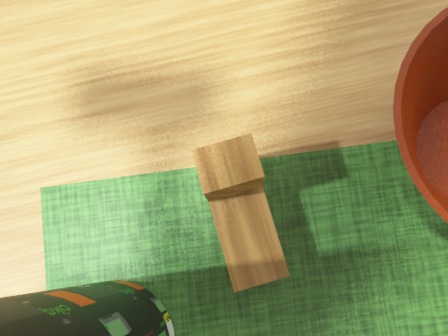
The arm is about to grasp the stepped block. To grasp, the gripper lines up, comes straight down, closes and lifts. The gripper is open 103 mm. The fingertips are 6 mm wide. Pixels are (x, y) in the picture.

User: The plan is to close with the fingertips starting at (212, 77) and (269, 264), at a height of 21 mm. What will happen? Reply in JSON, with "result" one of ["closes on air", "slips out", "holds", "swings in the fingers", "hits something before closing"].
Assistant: {"result": "holds"}
